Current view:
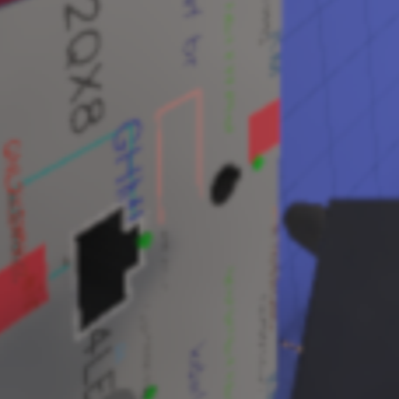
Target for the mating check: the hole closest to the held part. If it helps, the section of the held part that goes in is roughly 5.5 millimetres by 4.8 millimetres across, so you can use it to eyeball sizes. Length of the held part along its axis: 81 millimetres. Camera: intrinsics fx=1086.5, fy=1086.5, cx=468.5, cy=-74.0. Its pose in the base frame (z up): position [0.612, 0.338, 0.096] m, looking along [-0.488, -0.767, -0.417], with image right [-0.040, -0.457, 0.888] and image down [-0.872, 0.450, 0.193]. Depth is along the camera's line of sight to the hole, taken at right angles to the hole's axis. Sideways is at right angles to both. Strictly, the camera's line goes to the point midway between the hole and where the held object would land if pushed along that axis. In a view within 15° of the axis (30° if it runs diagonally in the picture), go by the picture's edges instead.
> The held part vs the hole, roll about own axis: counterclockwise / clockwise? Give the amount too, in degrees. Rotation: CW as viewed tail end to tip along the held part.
Can't tell exactly from this view: probably between 4 deg clockwise and 28 deg counterclockwise. I'd look again from closer, or from another side.

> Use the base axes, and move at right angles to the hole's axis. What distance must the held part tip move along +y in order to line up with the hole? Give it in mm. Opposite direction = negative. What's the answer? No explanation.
-1.2

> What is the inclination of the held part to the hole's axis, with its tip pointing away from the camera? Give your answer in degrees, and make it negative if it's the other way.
-10

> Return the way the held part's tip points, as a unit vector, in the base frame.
[0.29, -0.09, -0.95]

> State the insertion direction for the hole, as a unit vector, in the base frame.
[0.00, 0.00, -1.00]

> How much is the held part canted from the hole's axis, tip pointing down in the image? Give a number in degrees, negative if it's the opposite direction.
-14

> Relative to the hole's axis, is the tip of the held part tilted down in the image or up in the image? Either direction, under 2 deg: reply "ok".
up

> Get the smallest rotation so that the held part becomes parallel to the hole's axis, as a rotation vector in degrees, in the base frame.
[5, 17, 0]

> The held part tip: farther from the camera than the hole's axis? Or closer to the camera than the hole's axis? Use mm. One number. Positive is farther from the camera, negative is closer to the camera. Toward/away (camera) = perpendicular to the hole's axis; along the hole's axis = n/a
-1.6

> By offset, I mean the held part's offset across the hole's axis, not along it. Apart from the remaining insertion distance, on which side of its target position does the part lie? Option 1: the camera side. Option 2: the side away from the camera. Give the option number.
1
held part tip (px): [289, 211]
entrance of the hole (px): [224, 184]
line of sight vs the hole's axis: 57 deg
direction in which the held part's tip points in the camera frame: [-0.82, -0.48, 0.32]
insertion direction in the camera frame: [-0.89, -0.19, 0.42]
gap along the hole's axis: 10.5 mm
